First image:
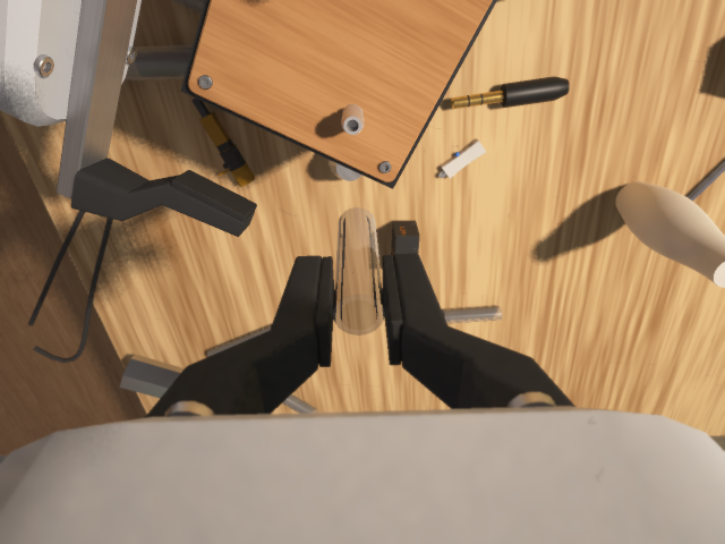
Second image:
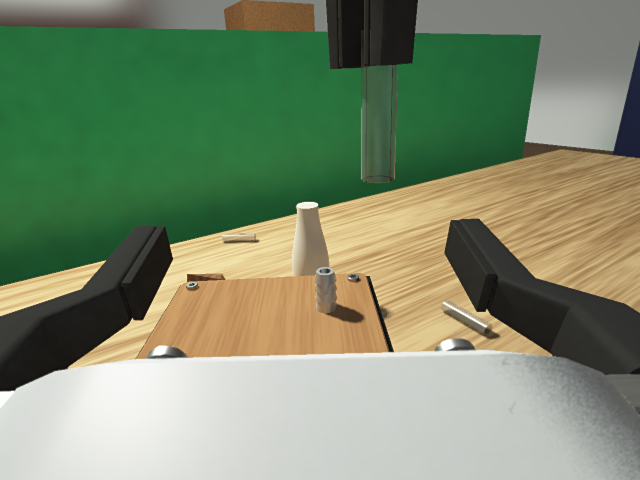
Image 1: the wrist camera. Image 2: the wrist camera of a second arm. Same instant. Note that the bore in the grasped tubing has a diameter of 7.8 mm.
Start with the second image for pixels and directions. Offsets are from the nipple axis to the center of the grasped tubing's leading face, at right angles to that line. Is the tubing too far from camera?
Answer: Yes

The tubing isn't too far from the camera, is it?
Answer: Yes, it is.

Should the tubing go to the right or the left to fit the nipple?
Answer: It should go to the left.

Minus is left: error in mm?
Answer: 17 mm
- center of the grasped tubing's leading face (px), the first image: [356, 224]
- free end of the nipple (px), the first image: [352, 125]
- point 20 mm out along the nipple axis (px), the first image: [352, 144]
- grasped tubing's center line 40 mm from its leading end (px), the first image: [358, 306]
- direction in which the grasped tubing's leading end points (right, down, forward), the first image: [-0.02, -0.52, 0.85]
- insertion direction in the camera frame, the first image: [-0.02, -0.52, 0.85]
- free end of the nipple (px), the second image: [325, 271]
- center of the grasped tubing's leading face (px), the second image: [377, 179]
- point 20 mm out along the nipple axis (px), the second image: [322, 212]
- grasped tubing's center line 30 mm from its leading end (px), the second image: [379, 79]
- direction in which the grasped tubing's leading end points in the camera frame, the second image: [0.05, 0.93, 0.37]
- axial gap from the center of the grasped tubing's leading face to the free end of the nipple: 0.027 m
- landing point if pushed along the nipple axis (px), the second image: [376, 255]
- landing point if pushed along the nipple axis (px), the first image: [356, 188]

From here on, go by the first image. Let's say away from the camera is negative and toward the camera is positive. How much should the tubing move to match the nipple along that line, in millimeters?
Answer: +21 mm

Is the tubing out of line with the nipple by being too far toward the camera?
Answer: No
